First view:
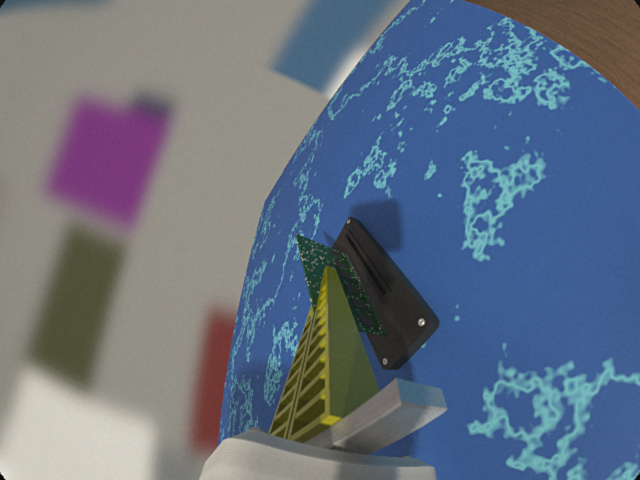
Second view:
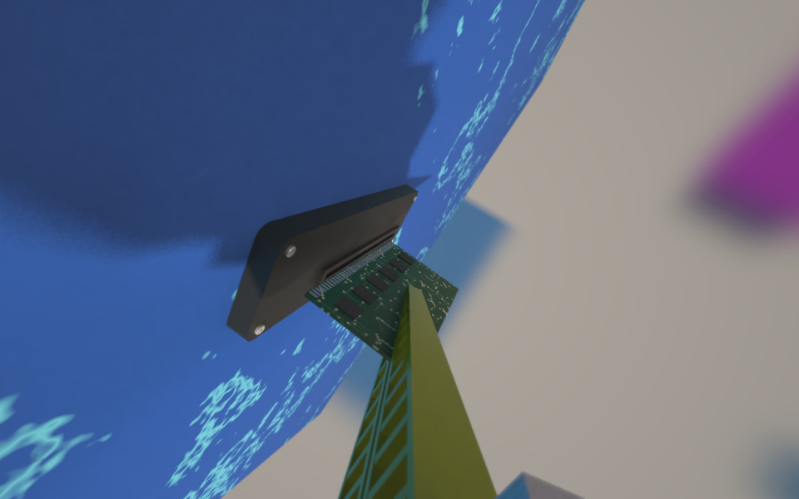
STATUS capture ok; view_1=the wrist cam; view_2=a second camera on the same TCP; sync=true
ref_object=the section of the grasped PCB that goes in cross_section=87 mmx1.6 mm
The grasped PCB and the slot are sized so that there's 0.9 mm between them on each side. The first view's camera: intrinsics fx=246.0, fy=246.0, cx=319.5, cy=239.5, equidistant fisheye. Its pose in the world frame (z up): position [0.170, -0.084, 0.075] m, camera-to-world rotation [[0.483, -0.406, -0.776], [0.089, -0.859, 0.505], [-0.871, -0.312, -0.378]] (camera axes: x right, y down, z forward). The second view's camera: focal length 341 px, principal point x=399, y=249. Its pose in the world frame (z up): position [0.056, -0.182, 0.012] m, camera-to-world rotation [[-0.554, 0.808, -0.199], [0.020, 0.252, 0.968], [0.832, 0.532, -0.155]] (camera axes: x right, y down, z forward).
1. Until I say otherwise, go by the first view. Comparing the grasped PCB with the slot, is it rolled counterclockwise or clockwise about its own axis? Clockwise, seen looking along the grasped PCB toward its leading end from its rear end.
Clockwise
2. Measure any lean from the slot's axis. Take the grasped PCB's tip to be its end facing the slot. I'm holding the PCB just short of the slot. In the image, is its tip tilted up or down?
Down
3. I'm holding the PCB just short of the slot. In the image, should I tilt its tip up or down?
Up
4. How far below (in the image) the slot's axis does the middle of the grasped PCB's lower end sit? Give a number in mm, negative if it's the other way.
20.7
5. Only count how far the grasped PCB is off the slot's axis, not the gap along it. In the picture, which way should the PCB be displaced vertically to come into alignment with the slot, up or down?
Up
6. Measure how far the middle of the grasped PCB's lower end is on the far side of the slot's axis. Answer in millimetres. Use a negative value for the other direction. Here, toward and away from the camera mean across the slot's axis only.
-23.8
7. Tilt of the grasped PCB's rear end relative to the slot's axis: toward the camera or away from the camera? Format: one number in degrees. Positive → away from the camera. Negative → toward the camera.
-1
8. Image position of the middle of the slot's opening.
x=362, y=259
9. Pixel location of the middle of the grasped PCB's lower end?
x=364, y=288
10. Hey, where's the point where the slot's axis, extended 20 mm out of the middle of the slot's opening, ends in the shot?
x=341, y=251
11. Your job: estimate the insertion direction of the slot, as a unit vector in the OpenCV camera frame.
[0.87, 0.31, 0.38]
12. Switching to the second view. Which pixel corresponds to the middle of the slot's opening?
x=367, y=250
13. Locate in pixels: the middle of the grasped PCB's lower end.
x=357, y=261
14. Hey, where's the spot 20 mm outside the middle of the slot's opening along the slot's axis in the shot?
x=396, y=270
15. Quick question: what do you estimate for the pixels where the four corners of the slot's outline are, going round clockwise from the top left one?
x=327, y=273, x=395, y=231, x=393, y=235, x=324, y=279
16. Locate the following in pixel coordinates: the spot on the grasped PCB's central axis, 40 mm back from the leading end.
x=427, y=312
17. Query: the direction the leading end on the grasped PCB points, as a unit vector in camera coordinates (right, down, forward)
[-0.81, -0.57, 0.14]
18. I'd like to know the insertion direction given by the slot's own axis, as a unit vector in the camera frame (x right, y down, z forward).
[-0.83, -0.53, 0.16]
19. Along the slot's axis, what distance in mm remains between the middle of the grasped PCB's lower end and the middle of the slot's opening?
6.3 mm
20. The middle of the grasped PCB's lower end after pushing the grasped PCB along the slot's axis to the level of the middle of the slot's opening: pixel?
x=346, y=254
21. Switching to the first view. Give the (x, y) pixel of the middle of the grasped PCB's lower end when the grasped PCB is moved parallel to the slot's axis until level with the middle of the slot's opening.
x=370, y=290
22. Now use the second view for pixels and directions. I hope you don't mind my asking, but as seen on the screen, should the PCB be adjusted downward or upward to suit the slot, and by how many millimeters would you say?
Upward, 7.2 mm
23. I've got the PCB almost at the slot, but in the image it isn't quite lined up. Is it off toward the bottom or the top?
bottom
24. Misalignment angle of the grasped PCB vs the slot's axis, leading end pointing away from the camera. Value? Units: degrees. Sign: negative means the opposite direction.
-1
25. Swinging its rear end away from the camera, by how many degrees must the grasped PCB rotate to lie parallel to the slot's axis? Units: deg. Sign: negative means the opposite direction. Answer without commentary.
-1
